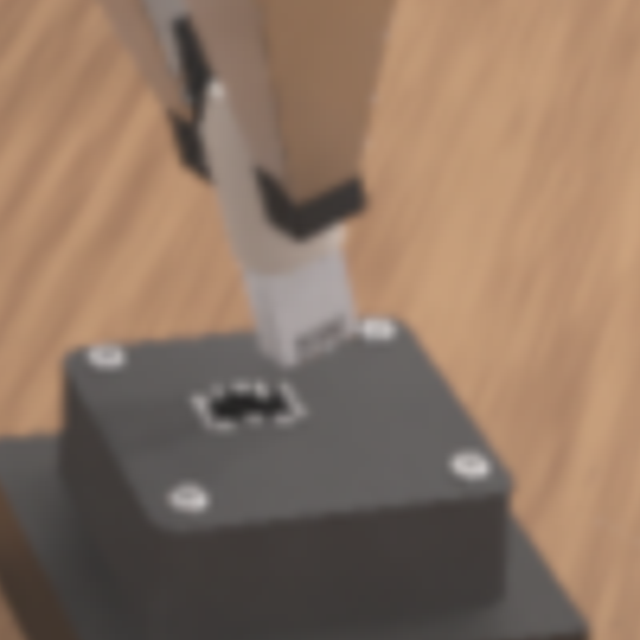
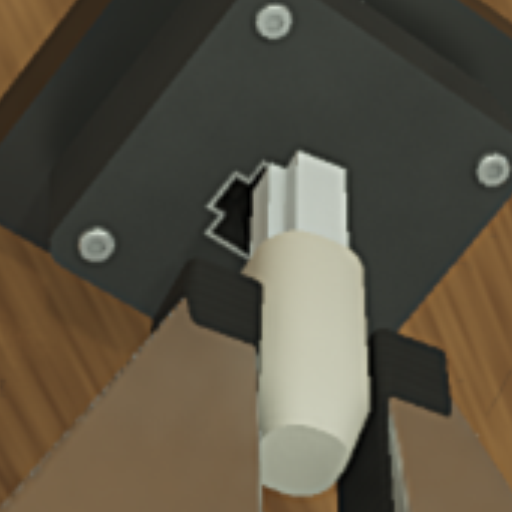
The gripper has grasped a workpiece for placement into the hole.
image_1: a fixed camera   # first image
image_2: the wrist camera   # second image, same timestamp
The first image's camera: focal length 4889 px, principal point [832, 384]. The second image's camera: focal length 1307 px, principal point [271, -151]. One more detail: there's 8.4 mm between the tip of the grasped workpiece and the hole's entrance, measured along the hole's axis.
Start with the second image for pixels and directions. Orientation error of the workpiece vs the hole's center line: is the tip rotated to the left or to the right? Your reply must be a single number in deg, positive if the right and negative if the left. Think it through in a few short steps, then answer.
Tip at [301, 191]
30 mm back along its center line: [299, 379]
If it were straight, that would be at [352, 336]
The difference has a component of 63.3 px to the left
At about 9.44 px/mm, that's 63.3 / 9.44 = 6.7 mm
Its back end leans asin(6.7 / 30) = 13° that way, so its tip points to the right
Answer: 13
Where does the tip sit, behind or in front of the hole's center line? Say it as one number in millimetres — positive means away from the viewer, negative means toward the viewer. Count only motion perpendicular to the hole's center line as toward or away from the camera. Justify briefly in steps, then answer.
The second image: tip at [301, 191], hole at [257, 211]
The first image: tip at [310, 342], hole at [248, 407]
Let g be the gap along the axis, d the offset away from the second image's camera, and s the offset to the right in the second image
s ≈ 6.3 mm
In the second image it looks -0.7 mm out along the axis: 0.53 g + 0.85 d - 0.03 s = -0.7
In the first image it looks 9.2 mm out along the axis: 0.87 g - 0.47 d - 0.15 s = 9.2
Solving: g = 8.5 mm, d = -5.9 mm
Answer: -5.9
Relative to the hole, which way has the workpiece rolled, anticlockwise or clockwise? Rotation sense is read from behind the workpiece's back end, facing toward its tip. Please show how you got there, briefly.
Across its tip, its midline runs from [269, 179] to [331, 203]
Matched to the hole, that would run from [274, 173] to [327, 208]
So it's rolled about 14° anticlockwise
Answer: anticlockwise
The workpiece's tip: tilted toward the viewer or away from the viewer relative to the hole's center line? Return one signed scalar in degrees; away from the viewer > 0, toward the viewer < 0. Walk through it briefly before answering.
If it were straight, the workpiece would be seen about 32° from end-on
It's seen about 40° from end-on
Its back end leans 40 - 32 = 8° away from the viewer, so its tip points toward the viewer
Answer: -8
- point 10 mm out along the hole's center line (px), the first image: [252, 341]
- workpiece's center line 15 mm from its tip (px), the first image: [288, 246]
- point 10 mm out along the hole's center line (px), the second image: [268, 252]
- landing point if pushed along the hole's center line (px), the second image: [289, 159]
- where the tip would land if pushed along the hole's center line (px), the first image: [307, 397]
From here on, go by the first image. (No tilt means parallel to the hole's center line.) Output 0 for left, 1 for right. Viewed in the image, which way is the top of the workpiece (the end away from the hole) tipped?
0
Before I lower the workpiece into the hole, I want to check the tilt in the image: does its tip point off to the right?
Yes
